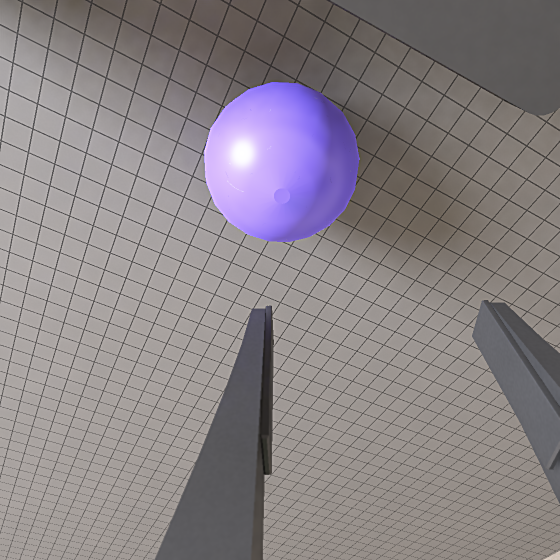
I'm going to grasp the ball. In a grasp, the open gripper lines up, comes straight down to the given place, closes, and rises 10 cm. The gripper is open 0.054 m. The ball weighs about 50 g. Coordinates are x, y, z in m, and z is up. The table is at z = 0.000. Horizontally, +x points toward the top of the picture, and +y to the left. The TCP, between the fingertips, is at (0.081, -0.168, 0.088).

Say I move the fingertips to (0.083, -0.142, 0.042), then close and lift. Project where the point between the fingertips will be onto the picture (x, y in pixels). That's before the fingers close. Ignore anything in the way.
(276, 233)

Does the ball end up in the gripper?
No
